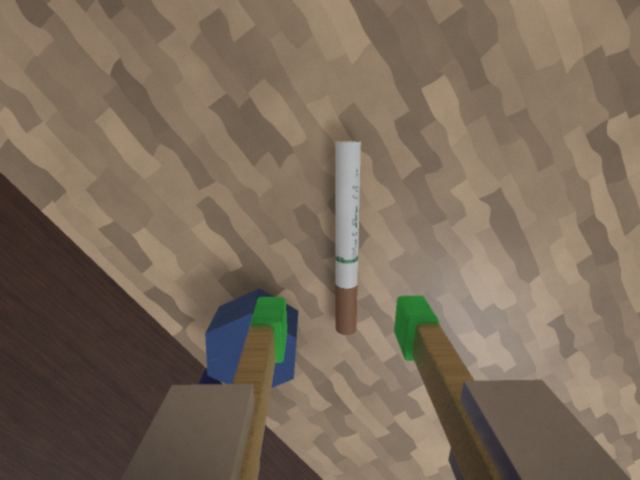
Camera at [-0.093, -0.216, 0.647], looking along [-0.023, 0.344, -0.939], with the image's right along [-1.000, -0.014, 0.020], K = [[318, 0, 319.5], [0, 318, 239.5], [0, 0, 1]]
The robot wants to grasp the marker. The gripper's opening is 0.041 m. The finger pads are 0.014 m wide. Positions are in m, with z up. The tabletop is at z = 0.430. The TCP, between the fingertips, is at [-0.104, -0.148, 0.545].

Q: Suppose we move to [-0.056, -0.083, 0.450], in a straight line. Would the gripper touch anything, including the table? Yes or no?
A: Yes
